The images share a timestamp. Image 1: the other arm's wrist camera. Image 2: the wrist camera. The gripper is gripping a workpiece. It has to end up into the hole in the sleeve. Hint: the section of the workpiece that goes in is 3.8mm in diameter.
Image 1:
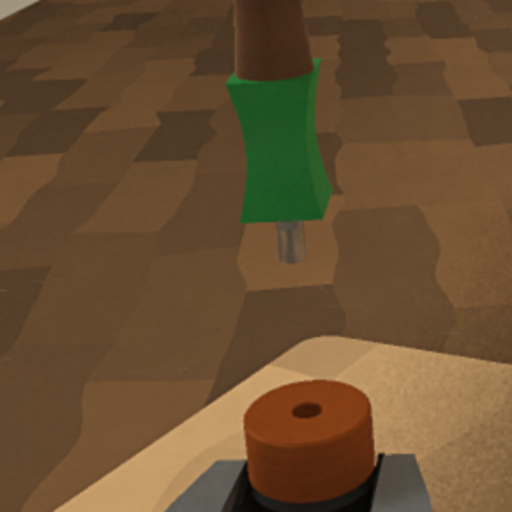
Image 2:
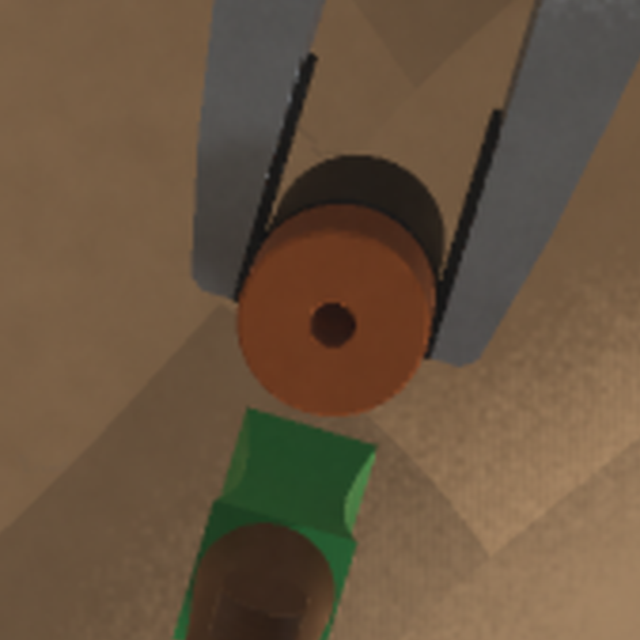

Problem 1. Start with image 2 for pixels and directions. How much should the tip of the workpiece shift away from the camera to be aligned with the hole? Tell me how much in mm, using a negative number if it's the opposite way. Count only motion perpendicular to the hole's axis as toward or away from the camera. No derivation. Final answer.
-4.1

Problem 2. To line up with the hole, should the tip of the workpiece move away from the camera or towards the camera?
towards

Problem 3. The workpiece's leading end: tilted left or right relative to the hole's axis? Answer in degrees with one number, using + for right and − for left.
0

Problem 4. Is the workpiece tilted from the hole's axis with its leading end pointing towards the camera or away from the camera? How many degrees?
0°
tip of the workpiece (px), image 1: [292, 258]
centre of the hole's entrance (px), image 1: [307, 409]
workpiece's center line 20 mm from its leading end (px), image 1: [279, 120]
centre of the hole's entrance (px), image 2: [332, 325]
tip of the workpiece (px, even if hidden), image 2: [303, 454]
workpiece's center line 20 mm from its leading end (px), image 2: [275, 552]
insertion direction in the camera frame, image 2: [0.02, -0.12, 0.99]
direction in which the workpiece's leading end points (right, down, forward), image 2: [0.02, -0.12, 0.99]
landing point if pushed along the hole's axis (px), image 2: [328, 369]
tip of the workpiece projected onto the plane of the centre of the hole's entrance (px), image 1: [305, 395]

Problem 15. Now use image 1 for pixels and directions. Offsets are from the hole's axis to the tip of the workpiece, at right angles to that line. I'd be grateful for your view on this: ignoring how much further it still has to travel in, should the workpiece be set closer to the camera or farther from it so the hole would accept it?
closer

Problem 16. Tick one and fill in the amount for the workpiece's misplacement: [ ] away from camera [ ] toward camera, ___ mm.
Away from camera, 4.2 mm
